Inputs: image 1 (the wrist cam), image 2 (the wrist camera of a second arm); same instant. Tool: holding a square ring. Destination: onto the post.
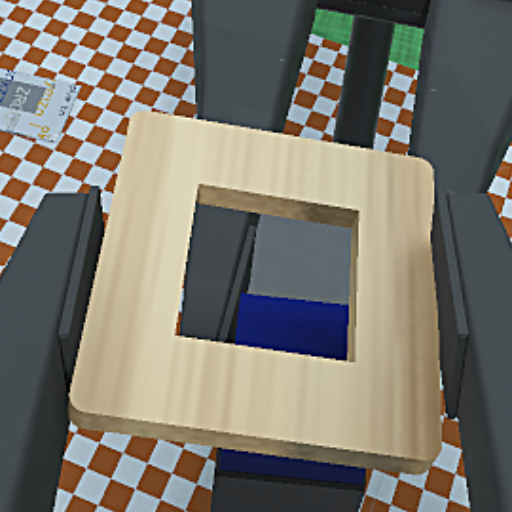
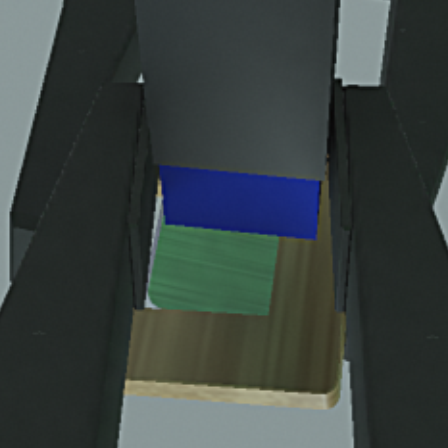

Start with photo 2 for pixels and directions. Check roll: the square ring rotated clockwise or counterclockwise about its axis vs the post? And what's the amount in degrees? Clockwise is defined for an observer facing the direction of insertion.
counterclockwise, 0.6°
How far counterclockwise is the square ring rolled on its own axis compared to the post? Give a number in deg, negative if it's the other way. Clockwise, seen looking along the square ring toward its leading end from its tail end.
+0.6
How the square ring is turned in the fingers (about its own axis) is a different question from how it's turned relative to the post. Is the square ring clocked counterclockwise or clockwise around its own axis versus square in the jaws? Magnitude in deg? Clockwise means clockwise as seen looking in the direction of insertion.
clockwise, 3.7°
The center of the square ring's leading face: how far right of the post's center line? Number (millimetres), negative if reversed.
-7.4
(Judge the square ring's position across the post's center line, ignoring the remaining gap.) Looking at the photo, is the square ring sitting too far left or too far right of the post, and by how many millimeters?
Too far left, 7.4 mm
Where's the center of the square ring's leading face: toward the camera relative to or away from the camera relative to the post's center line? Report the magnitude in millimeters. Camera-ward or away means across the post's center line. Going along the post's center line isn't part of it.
away, 0.5 mm
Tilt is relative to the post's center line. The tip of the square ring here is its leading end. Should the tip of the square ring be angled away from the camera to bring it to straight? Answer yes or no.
no
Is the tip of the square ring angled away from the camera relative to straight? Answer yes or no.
yes
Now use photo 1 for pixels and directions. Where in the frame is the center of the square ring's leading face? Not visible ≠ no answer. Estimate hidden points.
(266,286)
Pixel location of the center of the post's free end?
(304,365)
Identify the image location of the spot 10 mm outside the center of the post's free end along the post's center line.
(311,333)
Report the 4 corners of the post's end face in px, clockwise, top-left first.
(240,293), (377,308), (374,444), (224,428)
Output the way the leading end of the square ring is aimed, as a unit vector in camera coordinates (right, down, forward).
[-0.21, 0.70, 0.68]
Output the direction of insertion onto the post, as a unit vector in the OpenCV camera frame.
[-0.11, 0.71, 0.69]
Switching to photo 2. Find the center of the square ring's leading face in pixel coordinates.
(205,243)
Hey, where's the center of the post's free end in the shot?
(250,168)
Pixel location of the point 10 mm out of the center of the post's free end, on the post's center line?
(250,207)
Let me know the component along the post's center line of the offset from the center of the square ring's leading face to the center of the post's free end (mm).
20.1 mm
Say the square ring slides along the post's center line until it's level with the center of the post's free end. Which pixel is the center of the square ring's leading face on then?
(201,168)
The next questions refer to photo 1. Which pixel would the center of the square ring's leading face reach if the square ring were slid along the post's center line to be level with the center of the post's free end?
(257,355)
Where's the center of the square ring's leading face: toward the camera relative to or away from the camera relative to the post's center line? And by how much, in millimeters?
away, 0.2 mm
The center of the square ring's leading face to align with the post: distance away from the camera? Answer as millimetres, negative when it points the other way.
-0.2
